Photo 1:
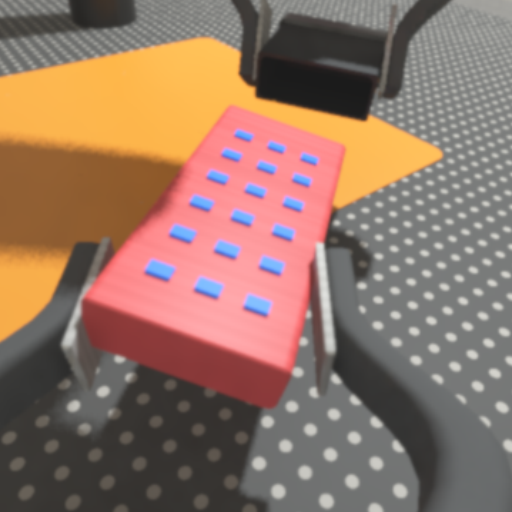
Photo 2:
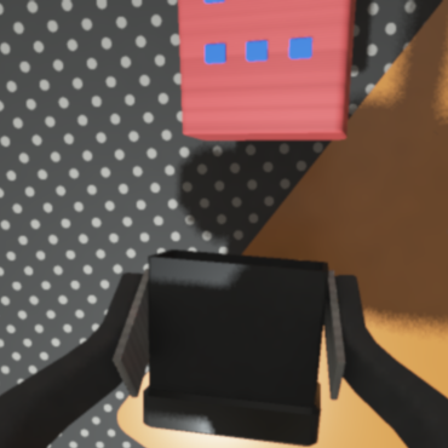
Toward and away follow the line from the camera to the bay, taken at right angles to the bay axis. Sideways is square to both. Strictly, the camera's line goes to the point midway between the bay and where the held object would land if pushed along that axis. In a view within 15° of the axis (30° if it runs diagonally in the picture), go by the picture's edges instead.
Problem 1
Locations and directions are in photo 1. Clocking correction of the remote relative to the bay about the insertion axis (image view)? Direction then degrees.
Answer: CCW 9 deg
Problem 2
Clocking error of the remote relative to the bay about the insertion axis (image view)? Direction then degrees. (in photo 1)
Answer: CW 9 deg
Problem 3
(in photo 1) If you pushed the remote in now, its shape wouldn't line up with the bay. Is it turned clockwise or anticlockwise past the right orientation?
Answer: It's turned clockwise past it.
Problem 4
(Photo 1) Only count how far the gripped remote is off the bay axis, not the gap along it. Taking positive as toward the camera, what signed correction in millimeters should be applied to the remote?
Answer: +7.7 mm
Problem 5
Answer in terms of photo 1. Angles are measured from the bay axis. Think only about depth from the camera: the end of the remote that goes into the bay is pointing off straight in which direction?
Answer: Away from the camera
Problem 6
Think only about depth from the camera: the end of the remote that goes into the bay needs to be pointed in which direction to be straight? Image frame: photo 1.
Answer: Toward the camera
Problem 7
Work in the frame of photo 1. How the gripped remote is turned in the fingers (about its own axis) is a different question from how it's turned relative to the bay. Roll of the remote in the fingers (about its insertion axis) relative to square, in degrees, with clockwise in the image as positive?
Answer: 13°
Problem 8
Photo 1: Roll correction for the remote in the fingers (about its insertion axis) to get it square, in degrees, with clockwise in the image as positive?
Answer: -13°
